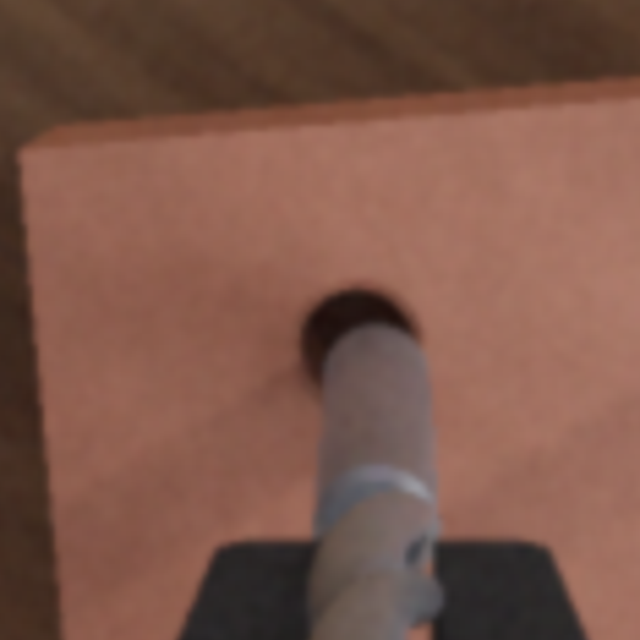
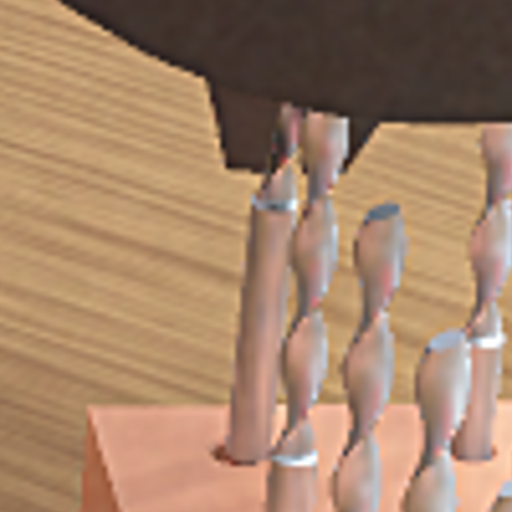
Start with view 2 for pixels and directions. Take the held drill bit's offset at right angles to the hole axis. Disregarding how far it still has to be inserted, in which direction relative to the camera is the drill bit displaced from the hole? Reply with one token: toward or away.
toward
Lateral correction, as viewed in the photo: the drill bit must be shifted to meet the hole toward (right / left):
Left
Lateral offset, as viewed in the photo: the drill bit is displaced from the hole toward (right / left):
Right
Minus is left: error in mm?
1 mm
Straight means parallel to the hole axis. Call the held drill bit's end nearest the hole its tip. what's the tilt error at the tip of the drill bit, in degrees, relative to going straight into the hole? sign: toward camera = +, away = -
-4°
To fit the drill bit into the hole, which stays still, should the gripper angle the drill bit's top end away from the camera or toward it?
Angle the top end 4 degrees away from the camera.
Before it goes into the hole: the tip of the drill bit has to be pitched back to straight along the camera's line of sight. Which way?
Toward the lens
